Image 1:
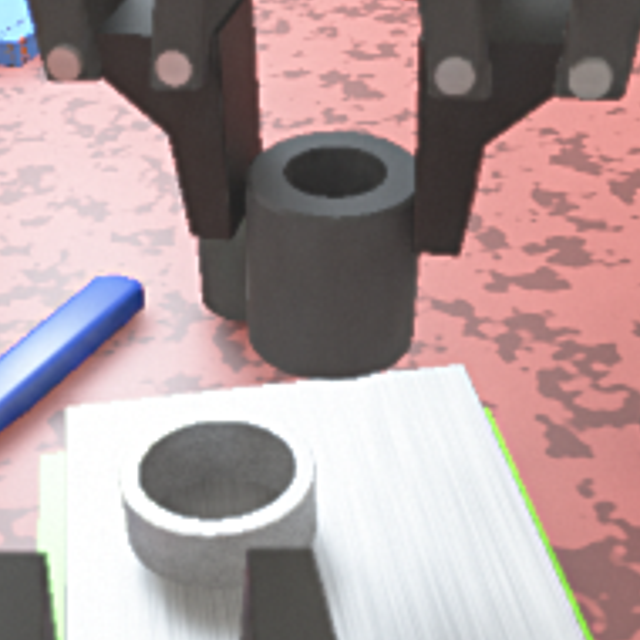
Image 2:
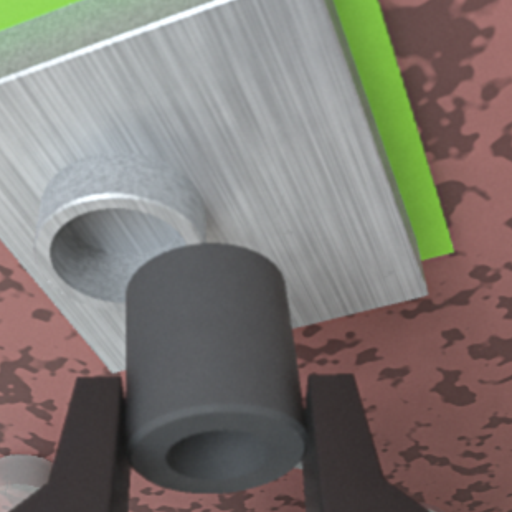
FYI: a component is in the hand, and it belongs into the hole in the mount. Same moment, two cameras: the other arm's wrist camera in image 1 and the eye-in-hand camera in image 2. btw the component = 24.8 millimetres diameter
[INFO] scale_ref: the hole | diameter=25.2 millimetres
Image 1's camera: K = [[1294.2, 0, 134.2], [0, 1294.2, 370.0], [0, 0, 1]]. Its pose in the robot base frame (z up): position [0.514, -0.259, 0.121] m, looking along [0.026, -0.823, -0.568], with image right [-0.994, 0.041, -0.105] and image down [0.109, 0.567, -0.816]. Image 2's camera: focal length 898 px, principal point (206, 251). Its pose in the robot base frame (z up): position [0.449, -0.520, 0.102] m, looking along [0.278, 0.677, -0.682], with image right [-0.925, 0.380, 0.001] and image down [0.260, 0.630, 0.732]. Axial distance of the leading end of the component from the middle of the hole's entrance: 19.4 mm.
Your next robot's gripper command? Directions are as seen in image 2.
Tilt the component's rear end 4 degrees left and 3 degrees toward the camera, pivoting on its leading end. Shift the component 14.5 mm left and 13.7 mm away from the camera. Then guide it straight in.
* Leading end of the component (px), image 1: (329, 329)
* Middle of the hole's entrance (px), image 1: (216, 467)
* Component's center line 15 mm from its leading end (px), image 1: (332, 246)
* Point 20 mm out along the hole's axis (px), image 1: (206, 362)
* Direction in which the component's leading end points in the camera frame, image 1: [0.07, 0.78, 0.62]
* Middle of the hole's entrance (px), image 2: (120, 258)
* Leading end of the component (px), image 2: (206, 295)
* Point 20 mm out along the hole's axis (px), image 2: (112, 348)
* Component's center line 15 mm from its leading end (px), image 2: (212, 378)
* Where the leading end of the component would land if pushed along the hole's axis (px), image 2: (206, 207)
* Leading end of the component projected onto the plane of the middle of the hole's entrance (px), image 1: (332, 431)
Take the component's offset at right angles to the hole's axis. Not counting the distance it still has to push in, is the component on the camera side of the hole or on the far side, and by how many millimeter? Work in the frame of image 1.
On the far side, 7.6 mm.
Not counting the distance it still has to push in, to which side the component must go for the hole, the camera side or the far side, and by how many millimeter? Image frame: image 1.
To the camera side, 7.6 mm.
